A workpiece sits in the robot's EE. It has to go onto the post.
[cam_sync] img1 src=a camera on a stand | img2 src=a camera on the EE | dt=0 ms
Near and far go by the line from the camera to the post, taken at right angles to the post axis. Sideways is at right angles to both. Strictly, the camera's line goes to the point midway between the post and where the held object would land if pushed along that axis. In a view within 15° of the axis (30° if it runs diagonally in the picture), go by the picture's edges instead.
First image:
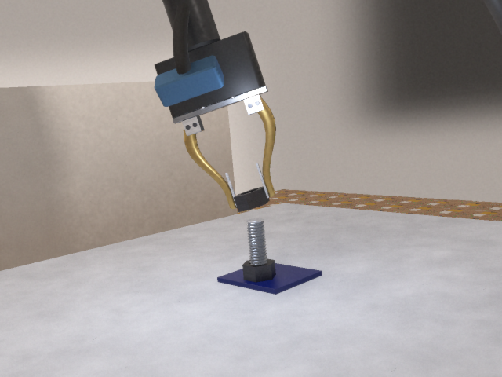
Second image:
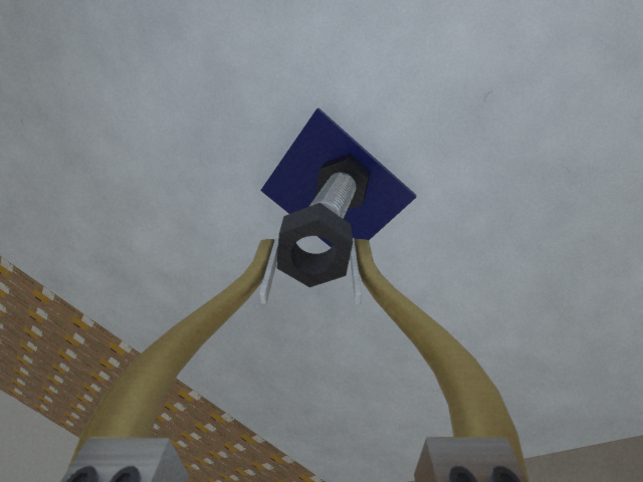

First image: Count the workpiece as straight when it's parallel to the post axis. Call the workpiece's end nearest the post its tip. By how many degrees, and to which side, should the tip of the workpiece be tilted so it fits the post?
14° to the left

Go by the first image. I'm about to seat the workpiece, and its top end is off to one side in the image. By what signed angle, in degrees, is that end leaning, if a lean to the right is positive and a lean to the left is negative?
-14°

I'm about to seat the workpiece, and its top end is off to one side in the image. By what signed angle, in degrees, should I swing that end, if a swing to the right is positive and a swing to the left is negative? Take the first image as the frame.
14°

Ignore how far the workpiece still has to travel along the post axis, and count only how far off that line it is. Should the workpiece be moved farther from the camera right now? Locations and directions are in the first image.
No
